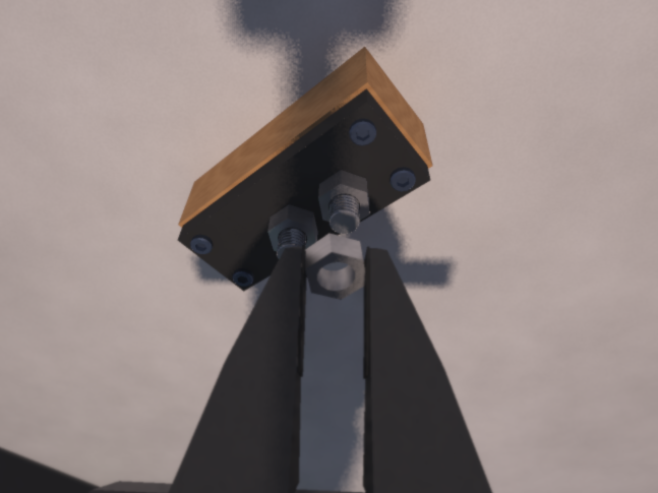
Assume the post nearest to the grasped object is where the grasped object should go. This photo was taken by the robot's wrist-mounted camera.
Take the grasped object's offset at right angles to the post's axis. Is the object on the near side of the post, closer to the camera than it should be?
Yes
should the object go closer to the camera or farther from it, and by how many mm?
farther from the camera, 2.3 mm
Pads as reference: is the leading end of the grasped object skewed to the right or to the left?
left
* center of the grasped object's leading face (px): (334, 257)
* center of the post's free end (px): (344, 223)
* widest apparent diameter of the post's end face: 30 px
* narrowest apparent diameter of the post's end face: 23 px
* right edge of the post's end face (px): (359, 223)
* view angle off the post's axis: 39°
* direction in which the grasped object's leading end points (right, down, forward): [-0.03, -0.65, 0.76]
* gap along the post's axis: 15.6 mm
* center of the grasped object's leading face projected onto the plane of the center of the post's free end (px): (335, 215)
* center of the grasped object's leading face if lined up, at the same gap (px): (344, 264)
